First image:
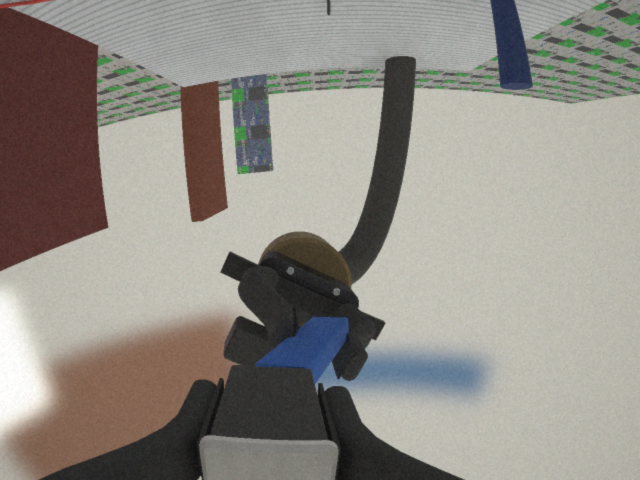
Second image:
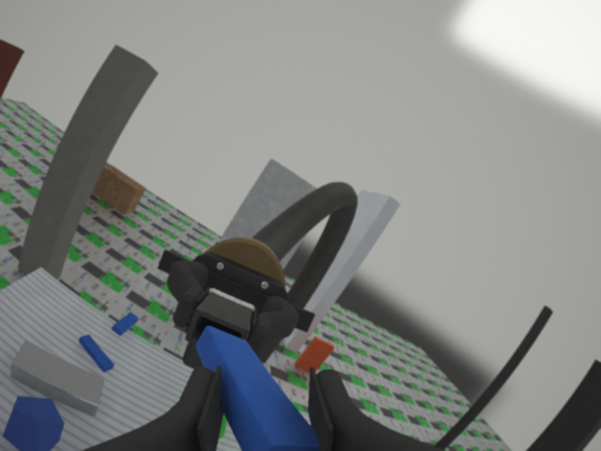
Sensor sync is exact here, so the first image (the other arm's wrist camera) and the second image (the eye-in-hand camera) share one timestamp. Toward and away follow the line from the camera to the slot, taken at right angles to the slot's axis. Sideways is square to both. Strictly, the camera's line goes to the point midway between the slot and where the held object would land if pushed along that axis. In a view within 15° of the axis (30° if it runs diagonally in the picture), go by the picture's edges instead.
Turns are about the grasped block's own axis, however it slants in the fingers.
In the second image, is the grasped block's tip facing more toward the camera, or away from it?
away

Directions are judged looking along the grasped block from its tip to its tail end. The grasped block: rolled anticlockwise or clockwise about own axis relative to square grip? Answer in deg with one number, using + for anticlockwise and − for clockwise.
32.7

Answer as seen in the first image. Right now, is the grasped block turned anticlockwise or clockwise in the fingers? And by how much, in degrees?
32.7° anticlockwise

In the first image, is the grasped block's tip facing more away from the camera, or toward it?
toward

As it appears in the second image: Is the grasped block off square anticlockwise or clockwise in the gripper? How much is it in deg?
32.7° clockwise
